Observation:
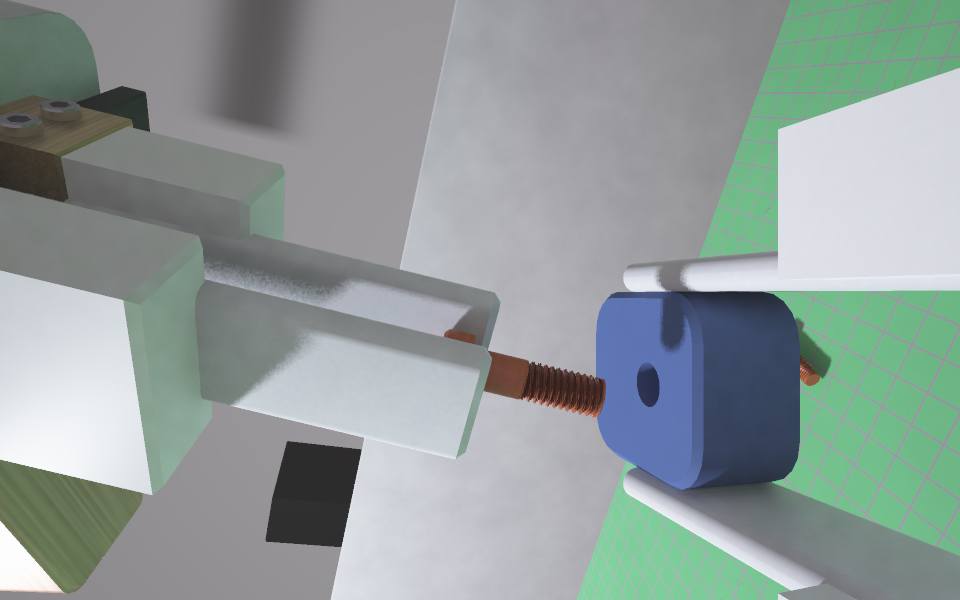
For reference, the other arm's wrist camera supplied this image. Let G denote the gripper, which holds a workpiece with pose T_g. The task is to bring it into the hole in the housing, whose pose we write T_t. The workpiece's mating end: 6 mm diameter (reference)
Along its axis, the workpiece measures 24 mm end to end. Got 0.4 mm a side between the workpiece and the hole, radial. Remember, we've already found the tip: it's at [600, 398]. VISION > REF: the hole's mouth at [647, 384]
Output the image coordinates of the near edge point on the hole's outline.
[659, 383]
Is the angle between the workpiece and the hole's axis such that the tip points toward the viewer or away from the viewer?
toward
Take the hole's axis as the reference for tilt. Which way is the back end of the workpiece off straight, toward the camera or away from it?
Away from the camera, by 10°.
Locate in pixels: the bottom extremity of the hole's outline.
[649, 407]
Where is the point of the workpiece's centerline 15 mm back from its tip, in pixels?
[499, 373]
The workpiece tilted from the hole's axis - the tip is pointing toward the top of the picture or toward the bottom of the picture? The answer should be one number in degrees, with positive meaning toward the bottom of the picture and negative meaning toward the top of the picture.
+16
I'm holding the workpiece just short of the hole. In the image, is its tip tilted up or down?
Down
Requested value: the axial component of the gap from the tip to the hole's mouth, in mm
9.6 mm
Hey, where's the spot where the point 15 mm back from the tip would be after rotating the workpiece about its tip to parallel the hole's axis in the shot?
[499, 402]
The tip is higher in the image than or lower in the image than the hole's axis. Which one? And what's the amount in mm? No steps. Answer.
lower, 1.7 mm
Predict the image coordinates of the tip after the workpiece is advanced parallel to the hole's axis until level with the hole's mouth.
[659, 395]
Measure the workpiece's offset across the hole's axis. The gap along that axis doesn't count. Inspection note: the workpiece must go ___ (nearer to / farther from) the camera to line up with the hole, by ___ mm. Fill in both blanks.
Farther from, 3.1 mm
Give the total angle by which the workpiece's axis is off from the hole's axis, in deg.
19 degrees
